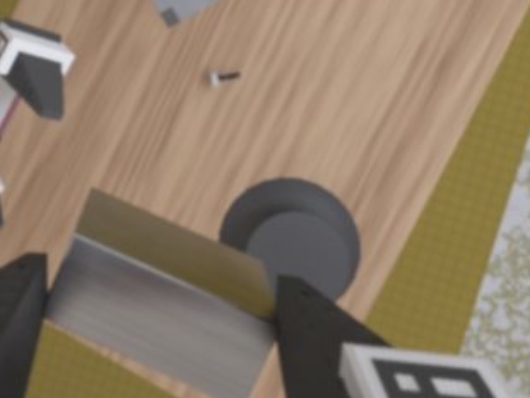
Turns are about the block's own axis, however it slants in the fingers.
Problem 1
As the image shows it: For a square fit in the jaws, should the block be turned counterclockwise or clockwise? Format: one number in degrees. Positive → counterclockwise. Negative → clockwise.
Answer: 20.1

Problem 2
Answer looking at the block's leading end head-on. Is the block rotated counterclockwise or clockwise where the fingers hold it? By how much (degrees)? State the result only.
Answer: counterclockwise, 20.1°

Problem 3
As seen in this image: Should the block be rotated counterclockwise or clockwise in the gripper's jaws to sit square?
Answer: counterclockwise
